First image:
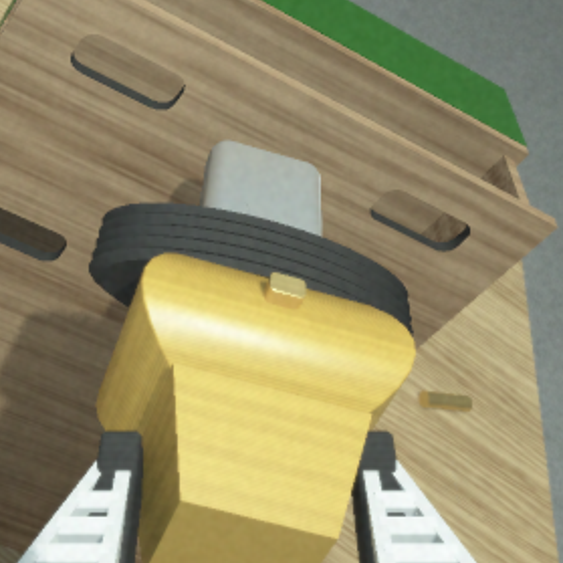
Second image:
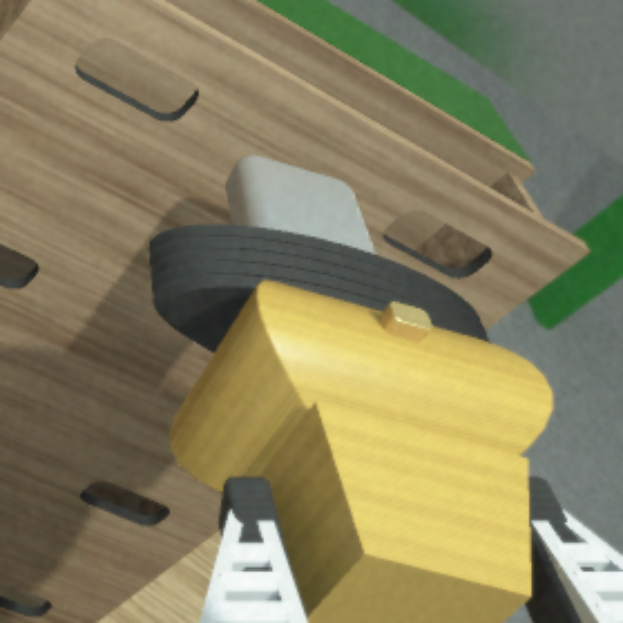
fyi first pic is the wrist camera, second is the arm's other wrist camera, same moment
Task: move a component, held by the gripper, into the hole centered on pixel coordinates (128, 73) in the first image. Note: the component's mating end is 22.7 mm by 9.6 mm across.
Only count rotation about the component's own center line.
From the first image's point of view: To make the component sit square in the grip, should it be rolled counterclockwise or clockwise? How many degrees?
17° counterclockwise

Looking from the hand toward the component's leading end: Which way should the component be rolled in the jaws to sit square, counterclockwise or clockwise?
counterclockwise

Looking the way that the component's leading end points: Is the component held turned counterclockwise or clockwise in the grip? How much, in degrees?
17° clockwise
